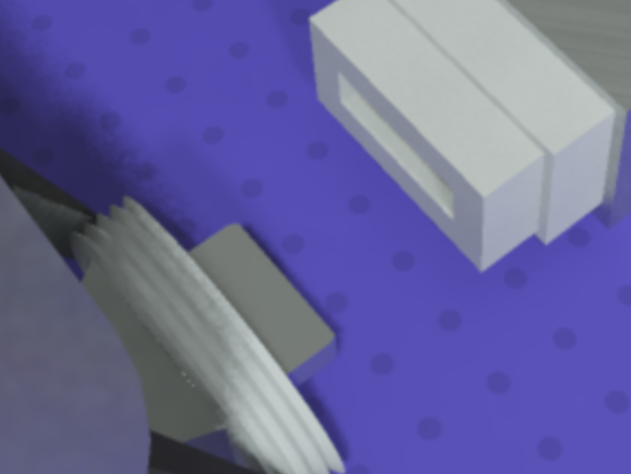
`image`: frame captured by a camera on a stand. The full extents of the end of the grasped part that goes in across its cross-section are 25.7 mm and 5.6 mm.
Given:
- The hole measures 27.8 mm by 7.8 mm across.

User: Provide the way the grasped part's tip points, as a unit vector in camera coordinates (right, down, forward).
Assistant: [0.78, -0.50, 0.38]
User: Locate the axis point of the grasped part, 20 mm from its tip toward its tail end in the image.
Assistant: [176, 365]
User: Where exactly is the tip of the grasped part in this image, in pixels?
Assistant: [286, 286]
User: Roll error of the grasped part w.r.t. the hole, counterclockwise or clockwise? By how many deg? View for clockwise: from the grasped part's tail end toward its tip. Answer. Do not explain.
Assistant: counterclockwise, 1°
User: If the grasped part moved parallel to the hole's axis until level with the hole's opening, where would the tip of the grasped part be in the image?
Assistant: [429, 185]
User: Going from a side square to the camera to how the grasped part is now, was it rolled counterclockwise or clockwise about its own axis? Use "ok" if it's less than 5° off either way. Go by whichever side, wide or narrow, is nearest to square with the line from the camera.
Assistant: counterclockwise
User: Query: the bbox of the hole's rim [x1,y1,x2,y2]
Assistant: [340, 75, 451, 216]
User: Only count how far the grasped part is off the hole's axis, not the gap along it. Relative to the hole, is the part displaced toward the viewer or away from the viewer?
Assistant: Toward the viewer
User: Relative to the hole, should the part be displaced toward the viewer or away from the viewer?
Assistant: Away from the viewer
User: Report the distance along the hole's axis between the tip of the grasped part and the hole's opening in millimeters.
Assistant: 27.6 mm
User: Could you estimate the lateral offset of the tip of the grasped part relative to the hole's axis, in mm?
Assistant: 8.7 mm
